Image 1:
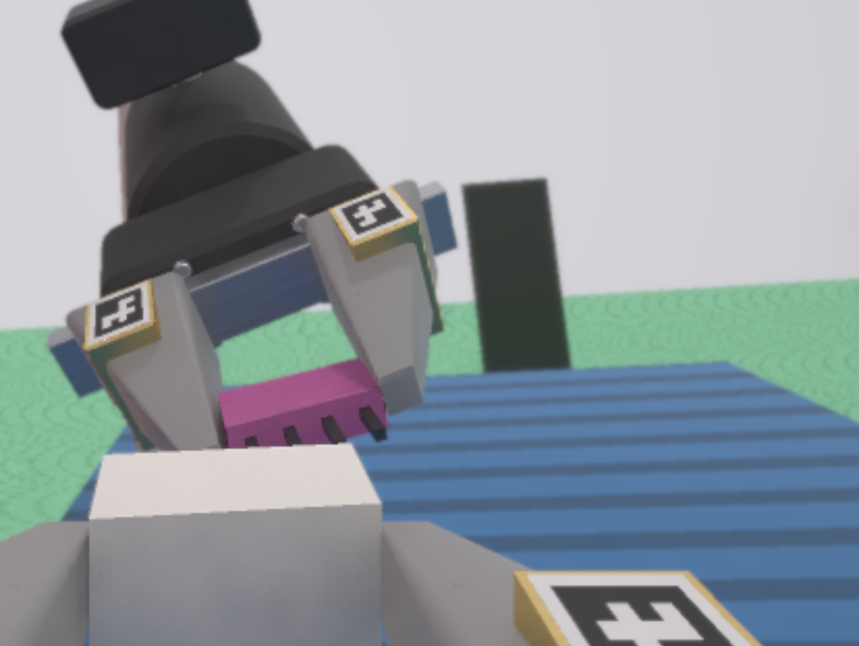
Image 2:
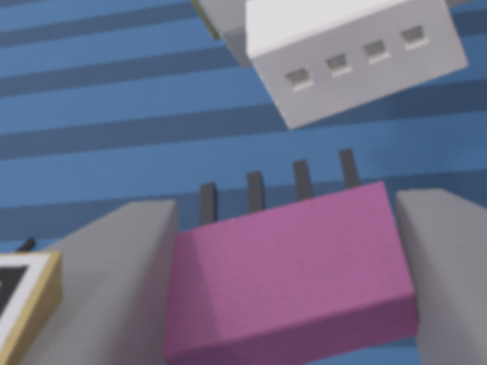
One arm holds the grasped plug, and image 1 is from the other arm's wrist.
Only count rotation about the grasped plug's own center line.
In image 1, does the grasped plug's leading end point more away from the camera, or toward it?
toward

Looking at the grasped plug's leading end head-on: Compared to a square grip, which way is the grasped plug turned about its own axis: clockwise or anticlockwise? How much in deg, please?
clockwise, 10.0°

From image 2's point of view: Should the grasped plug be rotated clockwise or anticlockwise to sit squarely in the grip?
clockwise

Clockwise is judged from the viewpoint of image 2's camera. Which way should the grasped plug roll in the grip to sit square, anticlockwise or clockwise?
clockwise

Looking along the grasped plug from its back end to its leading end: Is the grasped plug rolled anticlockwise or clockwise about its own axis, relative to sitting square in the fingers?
anticlockwise
